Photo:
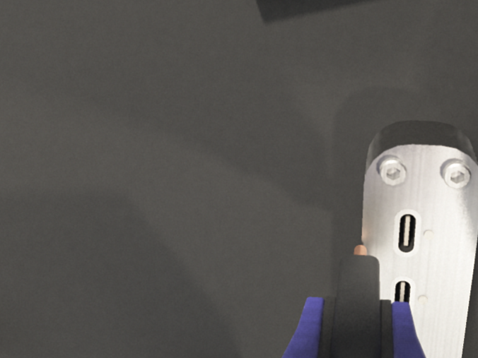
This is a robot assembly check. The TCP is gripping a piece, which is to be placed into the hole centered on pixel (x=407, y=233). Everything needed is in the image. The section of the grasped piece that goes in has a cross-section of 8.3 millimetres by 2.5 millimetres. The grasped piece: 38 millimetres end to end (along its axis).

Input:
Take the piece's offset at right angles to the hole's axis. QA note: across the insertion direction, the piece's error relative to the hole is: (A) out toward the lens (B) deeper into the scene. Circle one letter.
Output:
B
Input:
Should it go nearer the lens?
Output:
Yes
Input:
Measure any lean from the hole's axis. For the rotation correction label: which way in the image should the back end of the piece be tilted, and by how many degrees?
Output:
Left, 2°
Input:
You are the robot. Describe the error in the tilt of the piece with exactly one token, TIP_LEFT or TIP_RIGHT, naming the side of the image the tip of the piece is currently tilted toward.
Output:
TIP_LEFT
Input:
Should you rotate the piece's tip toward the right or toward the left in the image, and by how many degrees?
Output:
Toward the right, 2°
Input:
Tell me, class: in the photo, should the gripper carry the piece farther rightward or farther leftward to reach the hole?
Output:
It should carry it farther rightward.
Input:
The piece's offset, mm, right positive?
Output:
-9.3 mm
